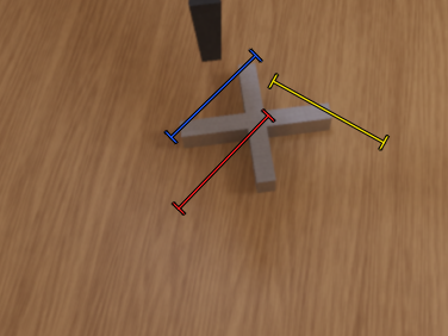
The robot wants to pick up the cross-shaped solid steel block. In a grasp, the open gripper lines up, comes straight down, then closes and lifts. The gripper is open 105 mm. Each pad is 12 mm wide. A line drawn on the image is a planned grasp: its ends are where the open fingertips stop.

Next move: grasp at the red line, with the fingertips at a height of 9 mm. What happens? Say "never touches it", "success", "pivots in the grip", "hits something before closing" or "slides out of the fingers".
hits something before closing
